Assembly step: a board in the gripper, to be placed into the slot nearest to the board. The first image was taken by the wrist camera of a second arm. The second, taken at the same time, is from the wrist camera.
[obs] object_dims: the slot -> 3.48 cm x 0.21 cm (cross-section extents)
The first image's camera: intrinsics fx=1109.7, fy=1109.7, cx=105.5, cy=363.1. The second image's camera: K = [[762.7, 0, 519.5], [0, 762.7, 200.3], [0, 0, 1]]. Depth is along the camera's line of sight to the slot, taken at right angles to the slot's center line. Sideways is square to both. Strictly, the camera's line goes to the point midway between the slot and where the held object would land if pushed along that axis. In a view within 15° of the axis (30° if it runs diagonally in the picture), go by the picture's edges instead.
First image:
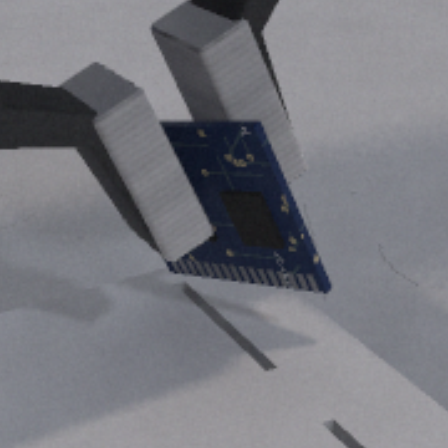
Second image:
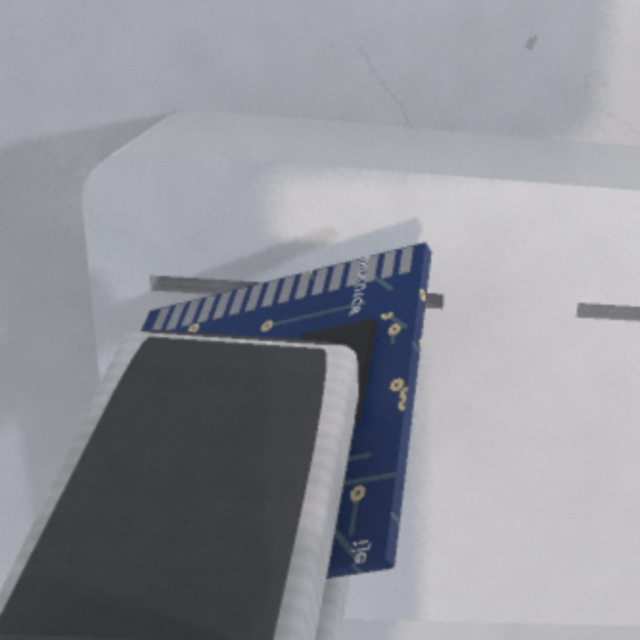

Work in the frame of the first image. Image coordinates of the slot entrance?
[222, 322]

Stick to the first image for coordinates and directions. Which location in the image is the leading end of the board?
[246, 280]

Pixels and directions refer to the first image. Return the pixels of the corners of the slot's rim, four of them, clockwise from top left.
[174, 284], [184, 281], [277, 367], [266, 371]

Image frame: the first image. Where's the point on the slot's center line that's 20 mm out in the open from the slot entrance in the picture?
[217, 216]

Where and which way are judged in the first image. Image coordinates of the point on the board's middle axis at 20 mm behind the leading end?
[201, 188]

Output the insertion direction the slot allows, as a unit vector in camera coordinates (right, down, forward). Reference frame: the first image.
[0.10, 0.85, 0.52]

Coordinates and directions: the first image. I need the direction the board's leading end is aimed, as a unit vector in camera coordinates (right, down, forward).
[0.44, 0.69, 0.57]

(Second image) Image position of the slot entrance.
[299, 292]

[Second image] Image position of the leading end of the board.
[285, 281]

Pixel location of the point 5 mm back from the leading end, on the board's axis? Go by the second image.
[275, 316]

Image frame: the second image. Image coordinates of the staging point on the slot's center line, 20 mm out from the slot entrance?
[256, 389]

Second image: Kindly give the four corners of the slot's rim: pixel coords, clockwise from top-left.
[149, 275], [444, 294], [442, 309], [150, 290]

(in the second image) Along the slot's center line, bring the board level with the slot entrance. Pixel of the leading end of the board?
[298, 254]

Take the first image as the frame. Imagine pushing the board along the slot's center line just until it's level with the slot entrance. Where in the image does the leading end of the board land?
[248, 315]

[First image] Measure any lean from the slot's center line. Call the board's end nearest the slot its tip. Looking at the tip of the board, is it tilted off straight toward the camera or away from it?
Away

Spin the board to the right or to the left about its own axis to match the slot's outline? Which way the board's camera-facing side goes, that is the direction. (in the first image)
Left

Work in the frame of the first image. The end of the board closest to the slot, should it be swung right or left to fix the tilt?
It should be swung left.

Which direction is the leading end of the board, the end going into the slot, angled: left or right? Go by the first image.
right

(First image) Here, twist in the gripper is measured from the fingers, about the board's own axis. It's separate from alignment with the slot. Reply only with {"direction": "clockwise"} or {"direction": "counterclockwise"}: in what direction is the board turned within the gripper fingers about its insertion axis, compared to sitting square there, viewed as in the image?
{"direction": "counterclockwise"}

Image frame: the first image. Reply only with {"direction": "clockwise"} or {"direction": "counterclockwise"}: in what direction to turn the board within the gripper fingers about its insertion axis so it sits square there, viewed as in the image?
{"direction": "clockwise"}

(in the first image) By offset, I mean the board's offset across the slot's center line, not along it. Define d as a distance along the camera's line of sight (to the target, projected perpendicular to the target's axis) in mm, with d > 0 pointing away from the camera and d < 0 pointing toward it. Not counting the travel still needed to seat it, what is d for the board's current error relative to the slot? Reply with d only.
2.3

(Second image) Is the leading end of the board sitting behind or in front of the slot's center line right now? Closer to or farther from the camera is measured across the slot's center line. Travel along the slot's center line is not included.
In front

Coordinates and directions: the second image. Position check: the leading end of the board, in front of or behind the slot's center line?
In front
